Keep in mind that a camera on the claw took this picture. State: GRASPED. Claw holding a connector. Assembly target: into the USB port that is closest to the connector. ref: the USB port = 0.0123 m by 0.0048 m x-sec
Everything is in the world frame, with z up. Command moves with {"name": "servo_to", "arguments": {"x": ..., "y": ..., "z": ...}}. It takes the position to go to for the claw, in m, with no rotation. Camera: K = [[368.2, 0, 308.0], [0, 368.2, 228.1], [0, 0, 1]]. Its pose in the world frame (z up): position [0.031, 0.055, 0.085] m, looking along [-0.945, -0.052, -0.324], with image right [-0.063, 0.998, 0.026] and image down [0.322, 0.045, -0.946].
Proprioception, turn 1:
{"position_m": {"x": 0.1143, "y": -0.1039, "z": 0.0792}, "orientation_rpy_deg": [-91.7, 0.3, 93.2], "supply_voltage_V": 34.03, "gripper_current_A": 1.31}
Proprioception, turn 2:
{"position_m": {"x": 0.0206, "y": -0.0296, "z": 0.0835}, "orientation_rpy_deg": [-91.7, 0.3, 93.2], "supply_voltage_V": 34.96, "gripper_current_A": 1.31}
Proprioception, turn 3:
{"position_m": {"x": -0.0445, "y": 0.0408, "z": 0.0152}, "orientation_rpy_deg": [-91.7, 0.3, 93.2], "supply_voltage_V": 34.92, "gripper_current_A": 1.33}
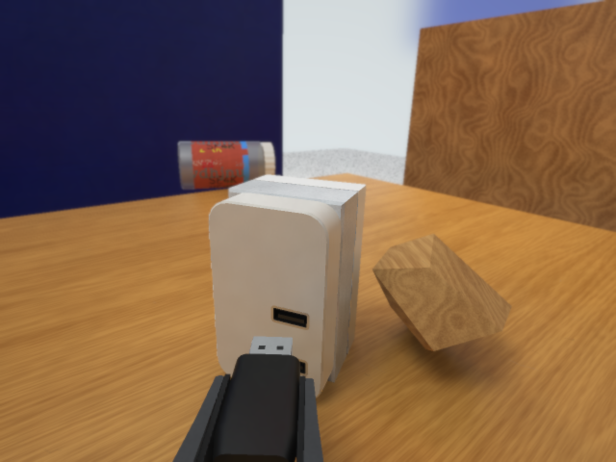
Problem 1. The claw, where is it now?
{"x": -0.0445, "y": 0.0408, "z": 0.0152}
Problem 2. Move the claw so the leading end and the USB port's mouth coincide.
{"name": "servo_to", "arguments": {"x": -0.0565, "y": 0.0447, "z": 0.0167}}
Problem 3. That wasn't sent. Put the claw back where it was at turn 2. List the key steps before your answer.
Now at {"x": -0.0445, "y": 0.0408, "z": 0.0152}
Move by {"x": 0.0651, "y": -0.0704, "z": 0.0683}
x: -0.0445 + 0.0651 = 0.0206
y: 0.0408 - 0.0704 = -0.0296
z: 0.0152 + 0.0683 = 0.0835
Answer: {"name": "servo_to", "arguments": {"x": 0.0206, "y": -0.0296, "z": 0.0835}}
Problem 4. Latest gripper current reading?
1.33 A
